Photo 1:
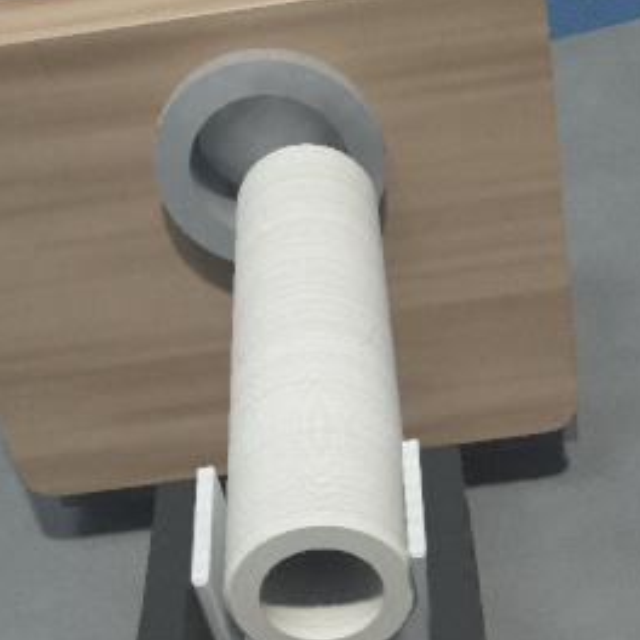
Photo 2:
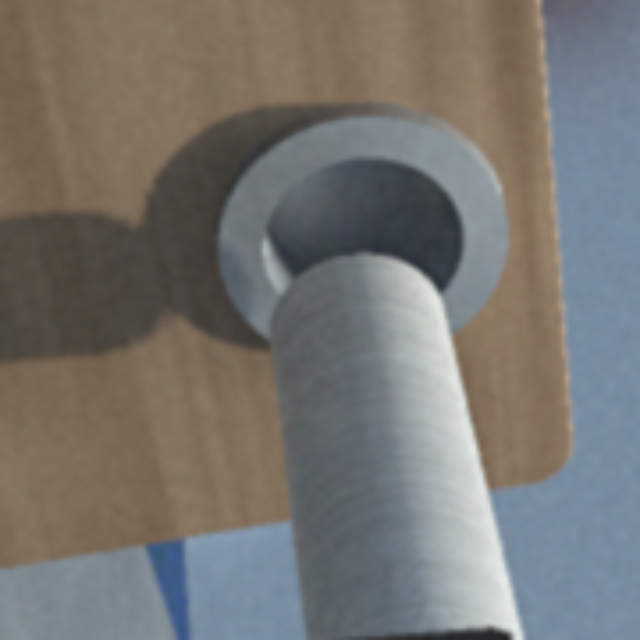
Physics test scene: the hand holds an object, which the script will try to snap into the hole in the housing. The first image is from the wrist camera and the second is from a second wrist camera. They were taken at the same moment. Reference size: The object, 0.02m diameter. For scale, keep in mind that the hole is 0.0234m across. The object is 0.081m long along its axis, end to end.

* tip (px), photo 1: [307, 209]
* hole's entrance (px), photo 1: [270, 169]
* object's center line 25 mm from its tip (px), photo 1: [311, 303]
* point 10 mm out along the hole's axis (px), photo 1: [267, 204]
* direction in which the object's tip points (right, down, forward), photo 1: [-0.08, -0.65, 0.76]
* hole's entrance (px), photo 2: [364, 245]
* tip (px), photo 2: [357, 328]
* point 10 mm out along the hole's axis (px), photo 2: [370, 290]
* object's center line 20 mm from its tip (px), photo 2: [376, 435]
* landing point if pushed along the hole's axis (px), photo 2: [351, 286]
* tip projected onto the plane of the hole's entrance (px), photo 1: [308, 177]

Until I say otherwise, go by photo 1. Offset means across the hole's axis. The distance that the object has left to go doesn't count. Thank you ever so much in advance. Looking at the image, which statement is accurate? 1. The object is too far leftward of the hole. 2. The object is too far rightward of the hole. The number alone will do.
2

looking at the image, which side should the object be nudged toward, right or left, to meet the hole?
left

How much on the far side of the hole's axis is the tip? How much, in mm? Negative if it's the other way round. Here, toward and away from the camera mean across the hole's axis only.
0.9

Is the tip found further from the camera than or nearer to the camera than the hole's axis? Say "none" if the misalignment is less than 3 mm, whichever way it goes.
none

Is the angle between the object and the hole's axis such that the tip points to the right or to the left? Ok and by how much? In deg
1.6 degrees left

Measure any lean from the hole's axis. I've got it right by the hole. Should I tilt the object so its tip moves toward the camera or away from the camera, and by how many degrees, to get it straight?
Tip toward the camera, 2.0°
